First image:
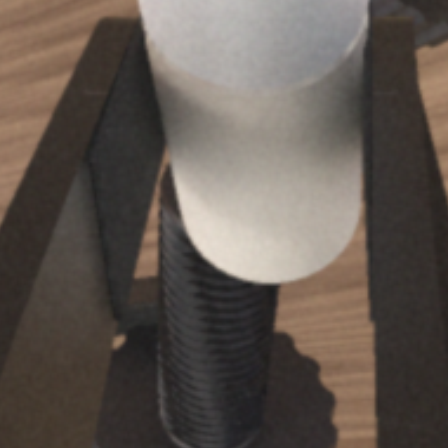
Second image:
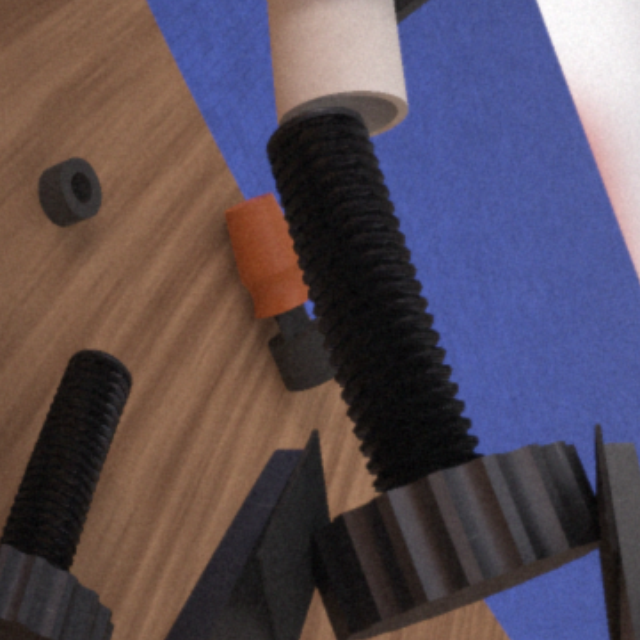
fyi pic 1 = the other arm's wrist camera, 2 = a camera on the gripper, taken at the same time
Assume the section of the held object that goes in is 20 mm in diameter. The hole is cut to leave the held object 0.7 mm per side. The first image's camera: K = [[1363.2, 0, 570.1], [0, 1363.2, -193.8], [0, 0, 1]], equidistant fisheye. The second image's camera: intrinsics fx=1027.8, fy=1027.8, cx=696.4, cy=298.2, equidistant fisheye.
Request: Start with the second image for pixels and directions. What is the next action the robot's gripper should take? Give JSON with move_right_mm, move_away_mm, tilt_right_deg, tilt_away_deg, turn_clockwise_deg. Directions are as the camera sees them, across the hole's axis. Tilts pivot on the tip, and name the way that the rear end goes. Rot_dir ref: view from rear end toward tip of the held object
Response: {"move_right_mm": 5.8, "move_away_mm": 5.7, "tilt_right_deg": -9, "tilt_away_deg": 9, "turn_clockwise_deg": 0}
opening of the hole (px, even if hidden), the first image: [270, 200]
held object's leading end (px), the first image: [225, 188]
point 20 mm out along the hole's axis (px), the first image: [275, 257]
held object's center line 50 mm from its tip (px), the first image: [214, 358]
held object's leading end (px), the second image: [315, 134]
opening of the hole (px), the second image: [343, 119]
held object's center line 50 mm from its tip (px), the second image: [396, 382]
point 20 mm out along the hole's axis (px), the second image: [356, 217]
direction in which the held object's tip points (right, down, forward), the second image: [-0.40, -0.89, 0.24]
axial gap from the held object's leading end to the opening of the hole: 4.7 mm
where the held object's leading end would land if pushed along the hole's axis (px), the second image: [312, 111]
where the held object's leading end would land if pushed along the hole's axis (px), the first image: [223, 173]
